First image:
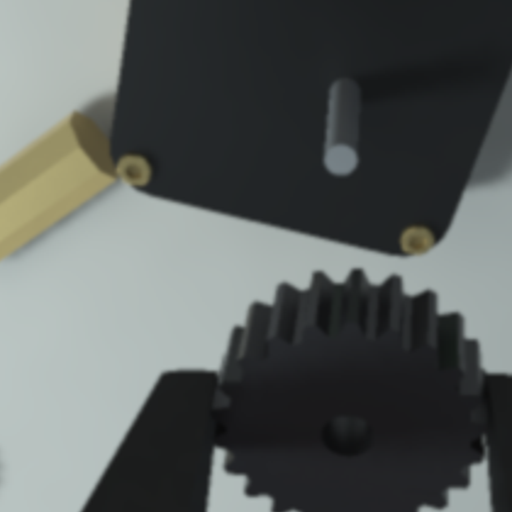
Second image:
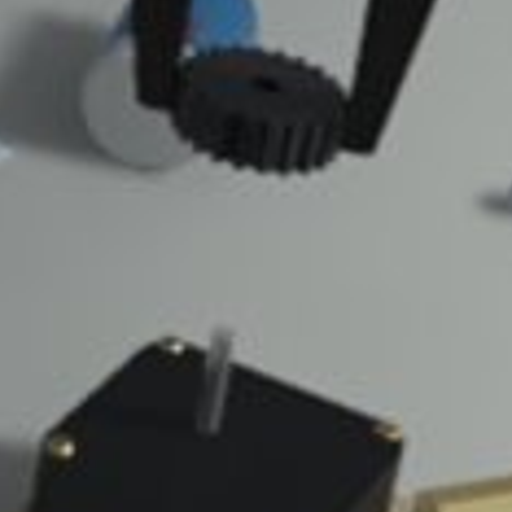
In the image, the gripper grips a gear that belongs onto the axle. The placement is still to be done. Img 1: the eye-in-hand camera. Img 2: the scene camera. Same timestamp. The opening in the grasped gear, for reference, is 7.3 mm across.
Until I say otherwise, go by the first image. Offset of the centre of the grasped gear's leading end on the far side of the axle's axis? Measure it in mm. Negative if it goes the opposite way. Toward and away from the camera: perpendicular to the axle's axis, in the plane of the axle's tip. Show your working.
The first image: leading end at (352, 380), axle at (340, 160)
The second image: leading end at (253, 134), axle at (224, 332)
Let g be the gap along the axis, d the offset away from the first image's camera, and s the offset to the right in the first image
s ≈ 3.5 mm
In the first image it looks 30.2 mm out along the axis: 0.47 g + 0.88 d - 0.02 s = 30.2
In the second image it looks 43.5 mm out along the axis: 0.86 g + 0.5 d + 0.06 s = 43.5
Solving: g = 44.0 mm, d = 10.9 mm
Answer: 10.9
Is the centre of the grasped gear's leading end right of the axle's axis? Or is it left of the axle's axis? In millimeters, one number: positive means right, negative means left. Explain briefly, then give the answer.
Leading end at (352, 380), axle at (340, 160)
Gap along the axis ≈ 43.5 mm
Pushed straight on, it lands at (358, 221)
Its miss has a component of 21.2 px right
Scale that way ≈ 5.97 px/mm
Offset = 21.2 / 5.97 = 3.6 mm
Answer: 3.6
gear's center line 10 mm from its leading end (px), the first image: (348, 425)
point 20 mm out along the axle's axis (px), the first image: (336, 224)
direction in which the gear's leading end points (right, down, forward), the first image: [0.09, -0.69, 0.72]
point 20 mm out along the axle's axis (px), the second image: (240, 254)
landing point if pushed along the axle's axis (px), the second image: (219, 304)
